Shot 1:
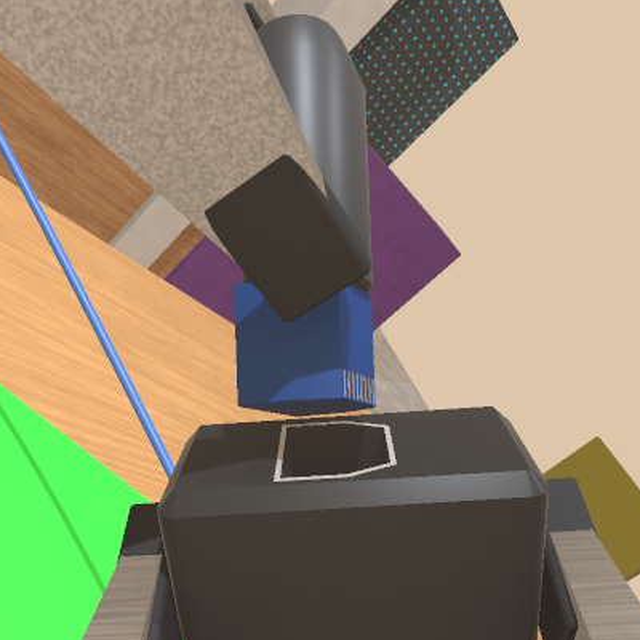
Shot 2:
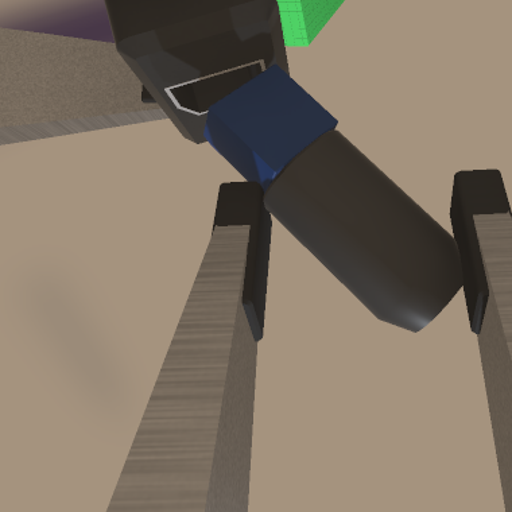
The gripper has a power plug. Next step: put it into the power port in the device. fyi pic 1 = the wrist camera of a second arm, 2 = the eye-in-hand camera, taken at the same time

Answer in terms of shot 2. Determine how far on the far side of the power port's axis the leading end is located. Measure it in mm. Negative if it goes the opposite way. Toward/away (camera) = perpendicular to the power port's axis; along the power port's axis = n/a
-3
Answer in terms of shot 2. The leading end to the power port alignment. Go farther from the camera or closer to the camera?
farther
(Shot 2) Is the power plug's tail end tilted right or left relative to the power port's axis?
right
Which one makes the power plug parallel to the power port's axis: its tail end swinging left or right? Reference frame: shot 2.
left
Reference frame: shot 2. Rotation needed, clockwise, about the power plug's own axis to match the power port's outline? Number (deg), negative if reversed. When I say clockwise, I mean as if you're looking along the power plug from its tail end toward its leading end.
-23
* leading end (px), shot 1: [313, 408]
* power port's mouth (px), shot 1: [335, 447]
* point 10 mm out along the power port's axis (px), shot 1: [330, 379]
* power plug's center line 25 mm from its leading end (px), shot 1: [306, 230]
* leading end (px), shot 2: [236, 107]
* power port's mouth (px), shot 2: [221, 90]
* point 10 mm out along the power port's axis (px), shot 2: [235, 137]
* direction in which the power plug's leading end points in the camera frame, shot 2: [-0.72, -0.68, 0.16]
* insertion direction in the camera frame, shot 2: [-0.31, -0.92, 0.24]
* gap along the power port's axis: 5 mm
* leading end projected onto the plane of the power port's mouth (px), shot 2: [229, 82]
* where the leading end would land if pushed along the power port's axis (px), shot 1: [316, 442]
